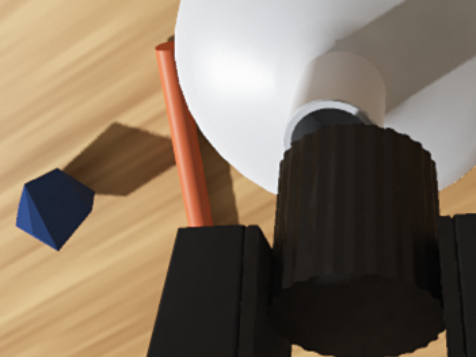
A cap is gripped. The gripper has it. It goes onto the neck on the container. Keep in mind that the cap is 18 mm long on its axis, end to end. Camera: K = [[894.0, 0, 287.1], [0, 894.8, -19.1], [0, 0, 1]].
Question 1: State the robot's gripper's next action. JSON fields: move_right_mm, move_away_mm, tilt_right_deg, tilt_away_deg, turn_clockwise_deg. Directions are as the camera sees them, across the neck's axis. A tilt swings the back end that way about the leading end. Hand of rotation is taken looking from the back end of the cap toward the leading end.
{"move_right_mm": -3.4, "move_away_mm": -0.3, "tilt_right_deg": -5, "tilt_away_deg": -24, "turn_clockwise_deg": 0}
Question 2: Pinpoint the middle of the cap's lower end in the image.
(357, 172)
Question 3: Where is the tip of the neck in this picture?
(331, 145)
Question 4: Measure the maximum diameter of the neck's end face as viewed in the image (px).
102 px
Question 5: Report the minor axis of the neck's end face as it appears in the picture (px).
90 px
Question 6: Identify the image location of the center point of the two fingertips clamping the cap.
(358, 252)
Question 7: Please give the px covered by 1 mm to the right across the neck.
8.3
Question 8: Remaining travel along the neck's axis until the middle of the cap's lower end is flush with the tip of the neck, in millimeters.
4.9 mm
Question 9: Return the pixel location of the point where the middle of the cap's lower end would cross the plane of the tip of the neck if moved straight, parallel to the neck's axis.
(359, 152)
